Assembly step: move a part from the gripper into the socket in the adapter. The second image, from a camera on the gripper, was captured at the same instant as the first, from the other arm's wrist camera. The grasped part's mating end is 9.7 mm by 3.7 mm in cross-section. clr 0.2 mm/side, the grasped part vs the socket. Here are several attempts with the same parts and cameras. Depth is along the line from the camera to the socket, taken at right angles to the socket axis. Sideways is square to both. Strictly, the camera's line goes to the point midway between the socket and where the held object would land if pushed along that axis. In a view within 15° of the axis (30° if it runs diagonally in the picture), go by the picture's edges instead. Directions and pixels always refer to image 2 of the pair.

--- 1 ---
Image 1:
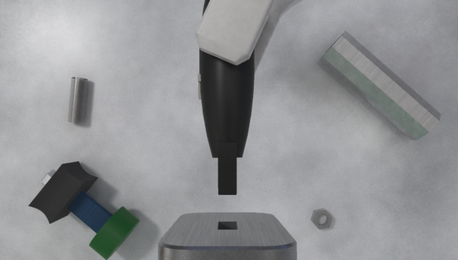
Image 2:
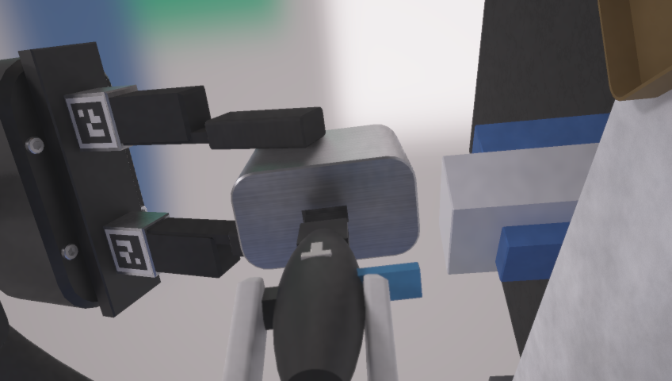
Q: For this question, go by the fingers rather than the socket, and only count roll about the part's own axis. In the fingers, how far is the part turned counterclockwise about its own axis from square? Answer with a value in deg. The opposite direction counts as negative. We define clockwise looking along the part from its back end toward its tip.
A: +6
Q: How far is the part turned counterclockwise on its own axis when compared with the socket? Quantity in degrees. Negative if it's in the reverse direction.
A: 0
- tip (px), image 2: [324, 228]

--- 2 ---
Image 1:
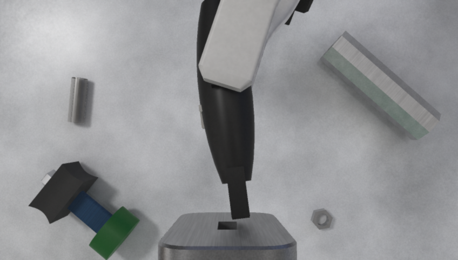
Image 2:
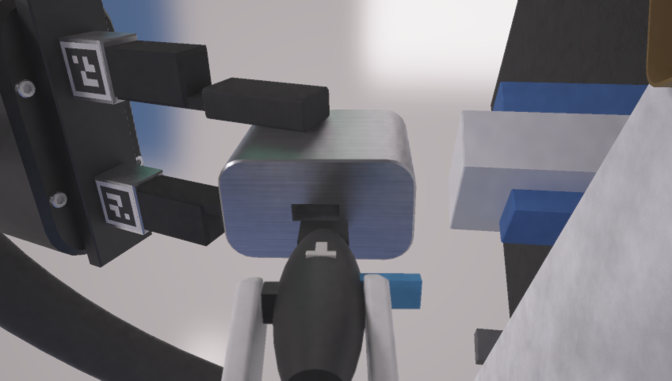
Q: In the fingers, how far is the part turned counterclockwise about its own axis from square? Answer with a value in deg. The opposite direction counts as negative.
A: -2
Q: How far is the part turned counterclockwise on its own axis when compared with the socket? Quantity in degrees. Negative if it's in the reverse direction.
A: -2
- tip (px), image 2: [324, 228]

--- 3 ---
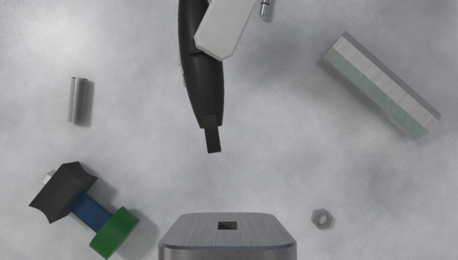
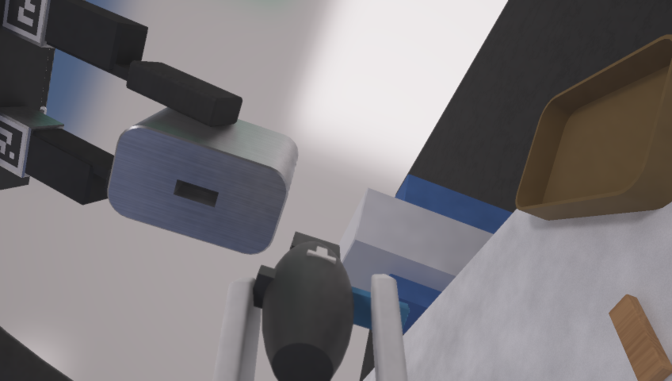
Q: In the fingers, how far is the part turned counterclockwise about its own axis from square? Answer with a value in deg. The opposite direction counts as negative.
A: -20
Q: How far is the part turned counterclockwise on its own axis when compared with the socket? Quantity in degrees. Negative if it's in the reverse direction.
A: 0
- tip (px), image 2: [314, 245]
